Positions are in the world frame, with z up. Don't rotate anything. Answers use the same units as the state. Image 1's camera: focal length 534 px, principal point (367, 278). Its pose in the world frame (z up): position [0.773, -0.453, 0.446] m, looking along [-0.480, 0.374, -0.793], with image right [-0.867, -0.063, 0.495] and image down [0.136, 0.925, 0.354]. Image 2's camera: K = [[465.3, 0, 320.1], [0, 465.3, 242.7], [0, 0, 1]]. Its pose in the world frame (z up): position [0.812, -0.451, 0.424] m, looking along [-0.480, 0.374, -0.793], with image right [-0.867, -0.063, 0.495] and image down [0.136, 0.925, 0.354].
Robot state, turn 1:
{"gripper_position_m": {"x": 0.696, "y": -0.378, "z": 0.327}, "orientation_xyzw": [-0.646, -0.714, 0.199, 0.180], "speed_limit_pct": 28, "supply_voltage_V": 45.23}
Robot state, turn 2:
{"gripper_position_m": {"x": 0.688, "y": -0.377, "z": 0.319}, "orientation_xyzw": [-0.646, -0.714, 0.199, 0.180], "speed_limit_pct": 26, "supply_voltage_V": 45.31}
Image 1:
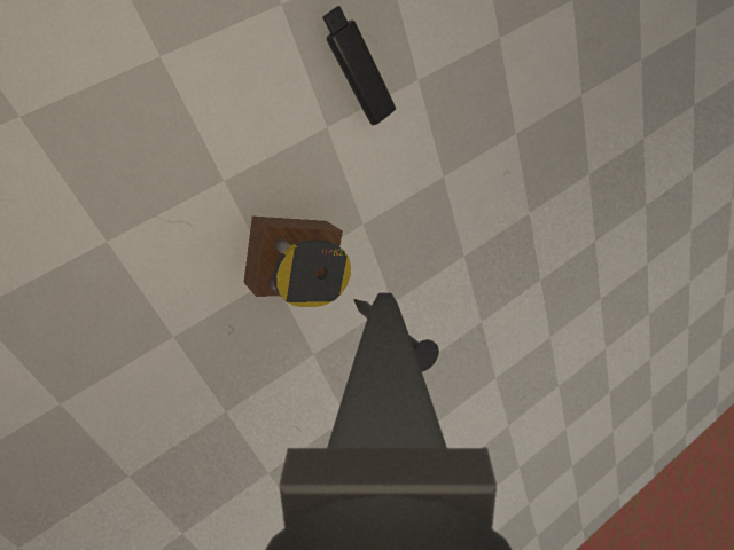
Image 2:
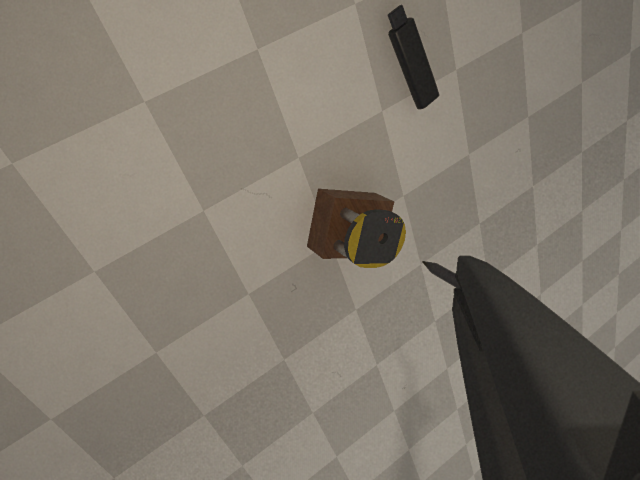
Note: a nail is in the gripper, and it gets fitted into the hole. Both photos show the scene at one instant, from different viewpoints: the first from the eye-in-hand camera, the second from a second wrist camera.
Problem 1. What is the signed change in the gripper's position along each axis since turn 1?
{"x": -0.008, "y": 0.001, "z": -0.008}
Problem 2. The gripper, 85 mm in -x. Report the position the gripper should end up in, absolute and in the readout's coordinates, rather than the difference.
{"x": 0.603, "y": -0.377, "z": 0.319}
